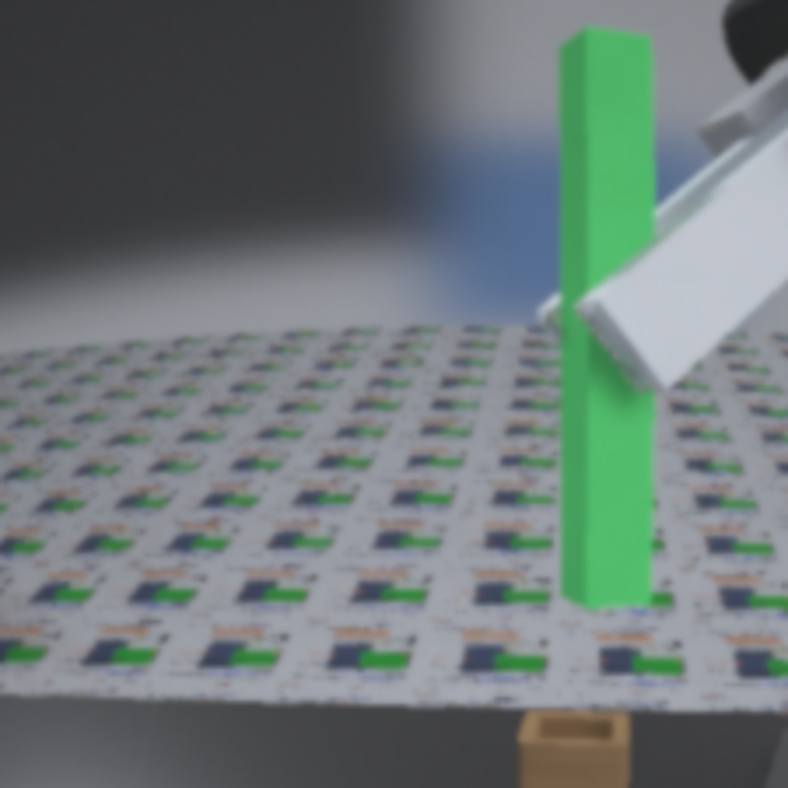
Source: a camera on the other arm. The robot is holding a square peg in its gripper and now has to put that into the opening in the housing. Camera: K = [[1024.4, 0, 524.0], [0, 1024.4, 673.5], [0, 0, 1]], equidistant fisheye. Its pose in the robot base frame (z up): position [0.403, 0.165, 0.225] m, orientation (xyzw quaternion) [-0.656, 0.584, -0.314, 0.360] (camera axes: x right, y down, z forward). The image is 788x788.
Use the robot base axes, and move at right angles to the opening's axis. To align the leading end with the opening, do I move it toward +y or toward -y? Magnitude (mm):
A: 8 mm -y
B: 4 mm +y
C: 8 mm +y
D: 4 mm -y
B
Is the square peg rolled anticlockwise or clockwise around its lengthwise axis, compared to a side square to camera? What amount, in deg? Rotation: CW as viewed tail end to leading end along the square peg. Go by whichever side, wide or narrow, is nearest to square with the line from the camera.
25° anticlockwise
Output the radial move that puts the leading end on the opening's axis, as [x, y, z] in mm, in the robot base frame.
[-2.0, 4.1, 0.5]
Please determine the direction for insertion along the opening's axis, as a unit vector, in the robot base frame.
[-0.31, -0.03, -0.95]
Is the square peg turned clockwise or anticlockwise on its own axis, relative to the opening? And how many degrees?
26° anticlockwise
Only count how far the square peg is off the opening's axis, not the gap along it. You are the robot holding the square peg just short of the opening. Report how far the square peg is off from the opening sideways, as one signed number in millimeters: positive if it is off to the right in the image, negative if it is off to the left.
+4 mm
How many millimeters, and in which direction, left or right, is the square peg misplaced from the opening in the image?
4 mm, right
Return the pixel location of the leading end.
(604, 600)
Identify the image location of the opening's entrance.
(575, 726)
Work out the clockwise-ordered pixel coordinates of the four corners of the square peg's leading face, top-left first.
(559, 596), (620, 592), (650, 604), (586, 609)
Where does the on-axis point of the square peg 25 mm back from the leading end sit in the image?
(606, 437)
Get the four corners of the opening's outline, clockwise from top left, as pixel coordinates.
(541, 715), (612, 716), (611, 739), (535, 737)
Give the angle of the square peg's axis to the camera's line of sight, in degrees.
79
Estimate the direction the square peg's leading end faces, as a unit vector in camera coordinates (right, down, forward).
[0.00, 0.96, 0.27]
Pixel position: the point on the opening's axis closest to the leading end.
(577, 602)
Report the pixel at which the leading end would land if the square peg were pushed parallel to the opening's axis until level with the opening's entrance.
(602, 723)
